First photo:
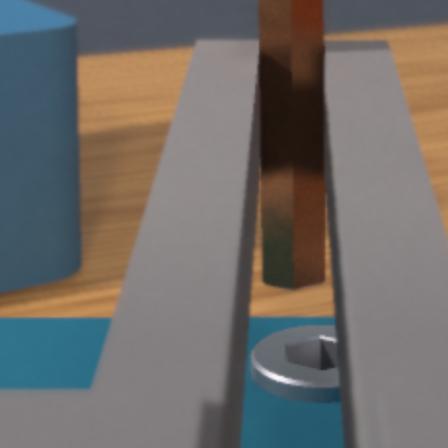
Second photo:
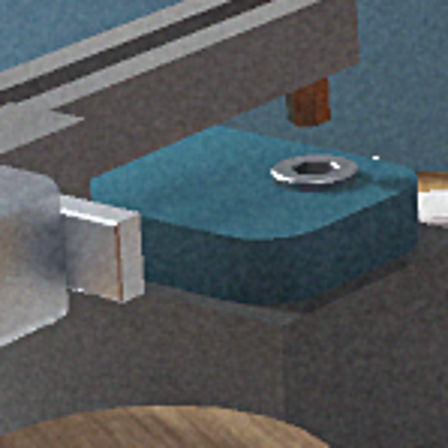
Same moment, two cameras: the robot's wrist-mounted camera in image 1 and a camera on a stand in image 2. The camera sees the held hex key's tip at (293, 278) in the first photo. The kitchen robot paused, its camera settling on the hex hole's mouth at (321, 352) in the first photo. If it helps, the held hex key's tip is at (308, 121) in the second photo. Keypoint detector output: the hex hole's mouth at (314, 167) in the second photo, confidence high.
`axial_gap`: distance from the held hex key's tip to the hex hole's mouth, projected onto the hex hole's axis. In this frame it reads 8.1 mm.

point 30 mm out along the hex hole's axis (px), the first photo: (322, 107)
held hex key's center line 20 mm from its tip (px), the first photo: (292, 118)
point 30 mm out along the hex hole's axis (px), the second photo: (310, 20)
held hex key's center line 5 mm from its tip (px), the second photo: (307, 97)
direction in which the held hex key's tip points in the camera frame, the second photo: [0.04, 0.97, 0.23]
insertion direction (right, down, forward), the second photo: [0.02, 0.98, 0.22]
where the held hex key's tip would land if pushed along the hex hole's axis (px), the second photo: (310, 161)
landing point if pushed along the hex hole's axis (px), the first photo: (293, 343)
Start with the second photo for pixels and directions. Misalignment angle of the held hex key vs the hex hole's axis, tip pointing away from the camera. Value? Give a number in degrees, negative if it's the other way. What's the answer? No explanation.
1
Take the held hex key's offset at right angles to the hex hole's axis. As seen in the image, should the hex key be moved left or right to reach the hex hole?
Right
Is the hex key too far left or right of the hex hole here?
left
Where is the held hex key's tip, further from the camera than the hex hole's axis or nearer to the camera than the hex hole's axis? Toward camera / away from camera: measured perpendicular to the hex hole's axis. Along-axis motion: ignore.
further
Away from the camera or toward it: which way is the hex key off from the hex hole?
away
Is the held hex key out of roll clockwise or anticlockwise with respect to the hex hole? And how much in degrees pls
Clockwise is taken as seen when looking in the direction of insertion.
0 degrees
